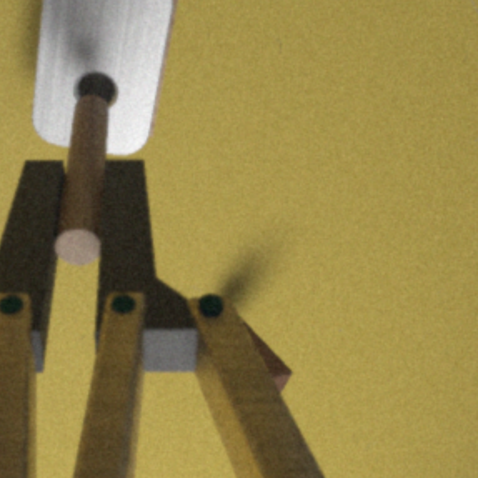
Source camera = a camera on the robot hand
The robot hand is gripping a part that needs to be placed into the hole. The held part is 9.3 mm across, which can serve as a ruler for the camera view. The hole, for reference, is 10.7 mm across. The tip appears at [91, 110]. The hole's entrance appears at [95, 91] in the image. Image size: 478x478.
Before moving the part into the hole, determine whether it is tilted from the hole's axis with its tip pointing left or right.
Left
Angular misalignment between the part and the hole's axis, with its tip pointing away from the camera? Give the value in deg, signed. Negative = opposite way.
-1.2
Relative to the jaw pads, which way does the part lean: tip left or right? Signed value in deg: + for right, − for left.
0.0
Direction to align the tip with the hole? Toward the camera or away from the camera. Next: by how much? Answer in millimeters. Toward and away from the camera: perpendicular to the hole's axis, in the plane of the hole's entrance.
0.1 mm toward
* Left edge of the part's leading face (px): [74, 107]
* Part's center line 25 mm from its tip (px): [86, 162]
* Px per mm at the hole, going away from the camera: 3.2
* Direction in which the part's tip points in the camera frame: [0.00, -0.54, 0.84]
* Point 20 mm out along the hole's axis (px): [88, 126]
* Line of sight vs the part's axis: 29.7°
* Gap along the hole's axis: 11.0 mm
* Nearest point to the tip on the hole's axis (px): [91, 110]
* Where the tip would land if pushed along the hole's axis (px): [95, 92]
